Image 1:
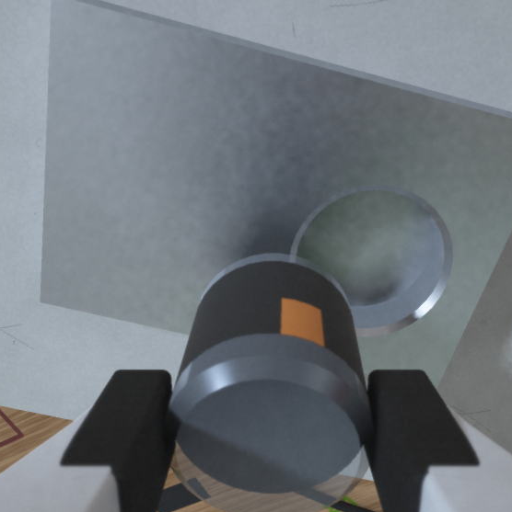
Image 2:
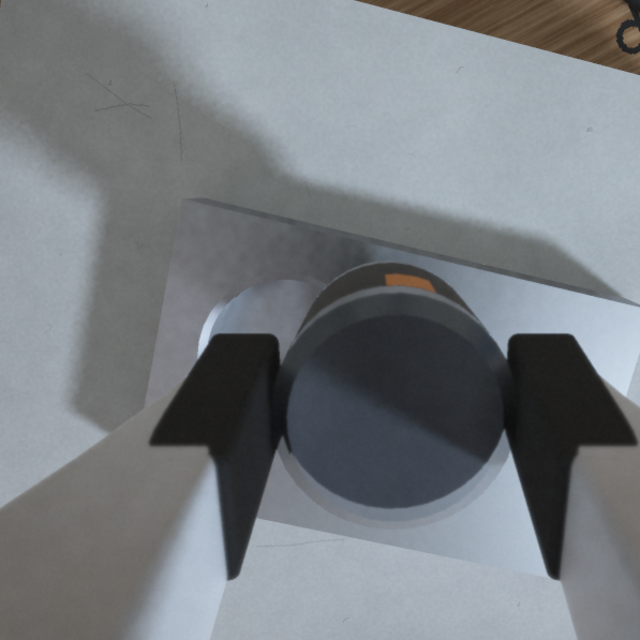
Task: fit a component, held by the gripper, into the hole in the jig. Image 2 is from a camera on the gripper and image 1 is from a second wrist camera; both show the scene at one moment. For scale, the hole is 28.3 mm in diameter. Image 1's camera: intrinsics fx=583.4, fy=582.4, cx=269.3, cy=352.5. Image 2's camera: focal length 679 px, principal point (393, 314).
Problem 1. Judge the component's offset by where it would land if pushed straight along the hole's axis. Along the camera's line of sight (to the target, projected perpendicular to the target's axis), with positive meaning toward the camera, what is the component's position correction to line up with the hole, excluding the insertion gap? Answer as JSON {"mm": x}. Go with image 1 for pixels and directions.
{"mm": 2.8}
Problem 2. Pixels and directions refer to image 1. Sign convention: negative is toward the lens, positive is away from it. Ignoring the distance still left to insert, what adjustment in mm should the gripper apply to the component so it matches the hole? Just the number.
-2.8
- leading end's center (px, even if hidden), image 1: (274, 320)
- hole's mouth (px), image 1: (370, 266)
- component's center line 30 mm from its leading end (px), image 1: (269, 426)
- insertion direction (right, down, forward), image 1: [0.03, -0.52, 0.85]
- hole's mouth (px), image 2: (285, 359)
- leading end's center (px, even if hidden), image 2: (388, 344)
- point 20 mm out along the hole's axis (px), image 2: (268, 393)
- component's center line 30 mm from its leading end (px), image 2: (394, 403)
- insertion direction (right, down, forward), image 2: [-0.03, -0.18, 0.98]
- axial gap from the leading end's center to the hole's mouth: 12.1 mm
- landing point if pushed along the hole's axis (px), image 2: (386, 328)
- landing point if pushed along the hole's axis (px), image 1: (275, 291)
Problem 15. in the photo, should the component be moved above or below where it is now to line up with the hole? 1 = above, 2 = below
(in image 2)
2
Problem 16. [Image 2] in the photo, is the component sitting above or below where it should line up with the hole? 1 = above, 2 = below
1
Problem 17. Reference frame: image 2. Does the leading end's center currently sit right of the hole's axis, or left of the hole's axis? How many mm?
right, 17.9 mm
